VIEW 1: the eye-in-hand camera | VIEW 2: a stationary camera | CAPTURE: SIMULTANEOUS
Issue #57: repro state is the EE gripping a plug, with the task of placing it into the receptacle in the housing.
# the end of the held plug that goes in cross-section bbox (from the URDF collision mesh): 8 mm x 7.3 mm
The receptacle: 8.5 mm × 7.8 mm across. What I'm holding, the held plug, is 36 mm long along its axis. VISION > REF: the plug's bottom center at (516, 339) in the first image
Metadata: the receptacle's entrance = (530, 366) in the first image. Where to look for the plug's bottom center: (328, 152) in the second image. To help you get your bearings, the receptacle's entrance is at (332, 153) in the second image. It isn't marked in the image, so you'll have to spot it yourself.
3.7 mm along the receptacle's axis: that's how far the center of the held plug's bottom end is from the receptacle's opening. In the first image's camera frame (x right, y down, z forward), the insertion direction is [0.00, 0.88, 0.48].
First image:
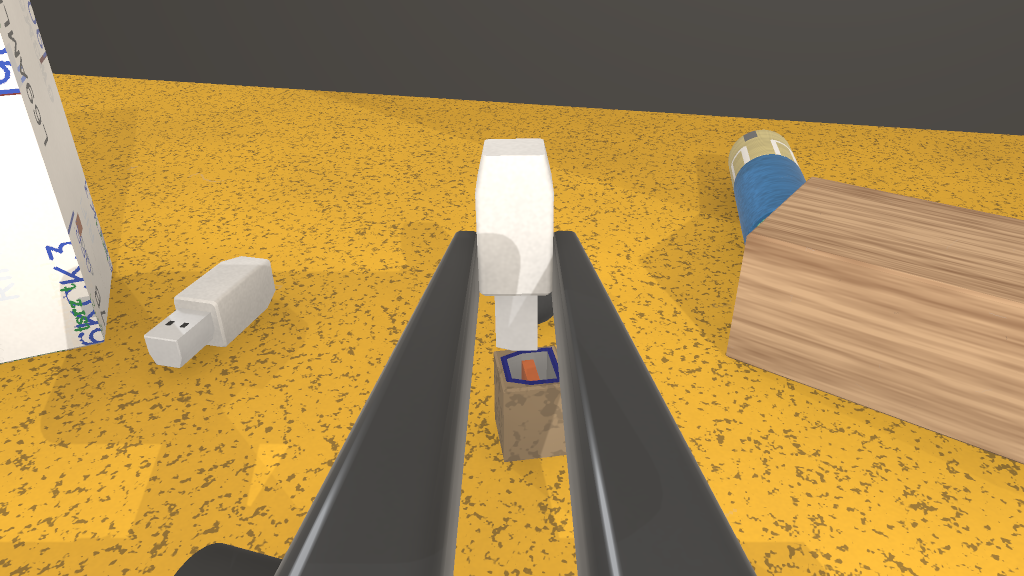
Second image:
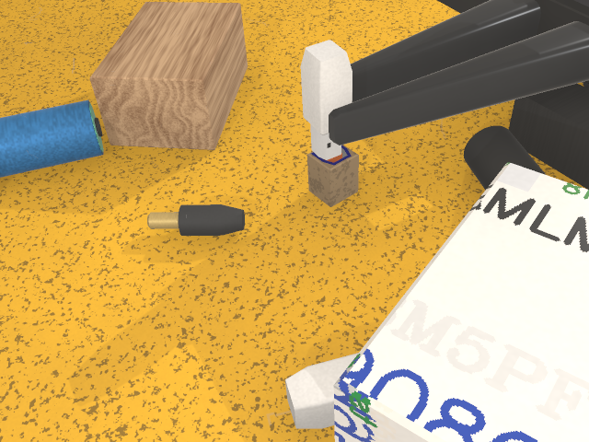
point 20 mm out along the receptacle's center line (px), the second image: (332, 101)
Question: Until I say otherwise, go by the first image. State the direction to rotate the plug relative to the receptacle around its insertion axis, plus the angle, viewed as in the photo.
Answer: counterclockwise, 9°
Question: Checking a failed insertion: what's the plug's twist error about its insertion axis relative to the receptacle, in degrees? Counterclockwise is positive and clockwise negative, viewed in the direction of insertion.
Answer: -9°
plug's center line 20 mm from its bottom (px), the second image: (326, 98)
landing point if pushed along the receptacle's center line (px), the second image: (328, 161)
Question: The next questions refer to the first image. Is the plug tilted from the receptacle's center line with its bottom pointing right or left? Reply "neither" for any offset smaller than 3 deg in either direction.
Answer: neither
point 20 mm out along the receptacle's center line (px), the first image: (532, 268)
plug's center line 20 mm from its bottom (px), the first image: (515, 239)
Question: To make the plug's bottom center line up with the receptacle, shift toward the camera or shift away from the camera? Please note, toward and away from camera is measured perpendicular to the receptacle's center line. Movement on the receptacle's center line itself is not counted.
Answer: toward
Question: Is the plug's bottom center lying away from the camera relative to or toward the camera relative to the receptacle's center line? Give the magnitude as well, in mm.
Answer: 3.3 mm away
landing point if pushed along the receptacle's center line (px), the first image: (516, 355)
